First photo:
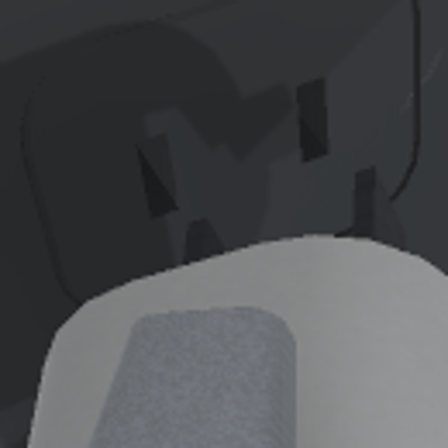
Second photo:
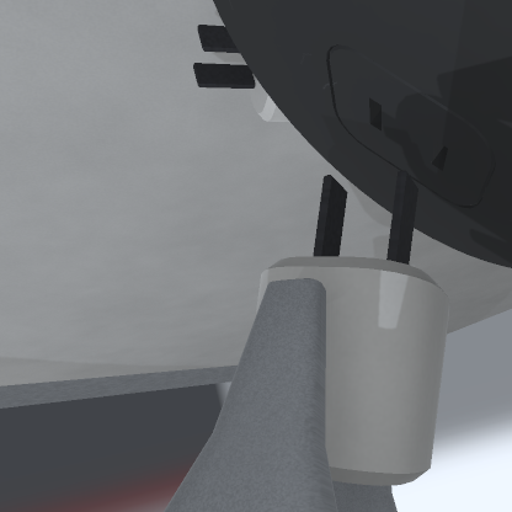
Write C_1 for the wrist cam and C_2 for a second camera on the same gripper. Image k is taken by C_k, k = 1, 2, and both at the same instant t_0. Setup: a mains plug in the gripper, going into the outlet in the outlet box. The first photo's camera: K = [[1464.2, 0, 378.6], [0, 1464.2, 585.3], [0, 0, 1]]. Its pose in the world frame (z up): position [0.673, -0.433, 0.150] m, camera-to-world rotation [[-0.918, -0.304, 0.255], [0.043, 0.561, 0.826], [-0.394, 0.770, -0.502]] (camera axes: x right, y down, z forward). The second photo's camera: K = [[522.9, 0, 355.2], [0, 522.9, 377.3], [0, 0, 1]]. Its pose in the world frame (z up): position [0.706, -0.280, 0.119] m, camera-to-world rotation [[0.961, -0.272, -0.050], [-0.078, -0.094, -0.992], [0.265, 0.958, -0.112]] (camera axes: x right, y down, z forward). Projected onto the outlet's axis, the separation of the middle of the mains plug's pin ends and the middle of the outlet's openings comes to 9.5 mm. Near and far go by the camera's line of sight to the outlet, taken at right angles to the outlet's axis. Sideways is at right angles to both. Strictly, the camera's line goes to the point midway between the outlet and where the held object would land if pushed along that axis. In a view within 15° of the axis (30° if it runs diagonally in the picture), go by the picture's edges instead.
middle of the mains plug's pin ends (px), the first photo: (297, 225)
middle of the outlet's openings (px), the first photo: (236, 148)
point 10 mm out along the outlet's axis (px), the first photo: (296, 230)
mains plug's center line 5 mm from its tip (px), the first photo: (294, 272)
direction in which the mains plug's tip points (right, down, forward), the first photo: [0.01, -0.81, 0.59]
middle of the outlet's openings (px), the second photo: (407, 135)
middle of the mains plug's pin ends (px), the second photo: (371, 180)
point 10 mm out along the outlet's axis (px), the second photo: (371, 183)
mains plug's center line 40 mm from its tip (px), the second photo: (339, 425)
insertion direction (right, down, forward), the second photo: [0.58, -0.81, 0.05]
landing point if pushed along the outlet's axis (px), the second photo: (405, 134)
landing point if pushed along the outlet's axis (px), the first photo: (240, 147)
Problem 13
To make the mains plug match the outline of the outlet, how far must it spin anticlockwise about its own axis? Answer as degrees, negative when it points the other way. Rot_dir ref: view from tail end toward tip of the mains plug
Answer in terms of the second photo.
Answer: -19
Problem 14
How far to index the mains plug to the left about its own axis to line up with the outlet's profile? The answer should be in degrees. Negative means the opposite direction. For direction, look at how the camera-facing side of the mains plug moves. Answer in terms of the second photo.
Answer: -19
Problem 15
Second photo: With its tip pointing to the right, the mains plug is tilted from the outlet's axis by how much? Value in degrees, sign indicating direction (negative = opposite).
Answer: -28
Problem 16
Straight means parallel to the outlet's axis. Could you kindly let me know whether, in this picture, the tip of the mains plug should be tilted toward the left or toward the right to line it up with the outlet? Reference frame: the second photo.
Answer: The tip should be tilted toward the right.
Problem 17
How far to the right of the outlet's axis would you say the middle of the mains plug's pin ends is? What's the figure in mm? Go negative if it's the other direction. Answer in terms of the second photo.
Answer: -0.3
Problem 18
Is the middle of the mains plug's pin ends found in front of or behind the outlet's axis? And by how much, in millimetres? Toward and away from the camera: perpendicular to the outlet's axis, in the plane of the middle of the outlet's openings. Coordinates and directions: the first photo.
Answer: behind, 0.1 mm
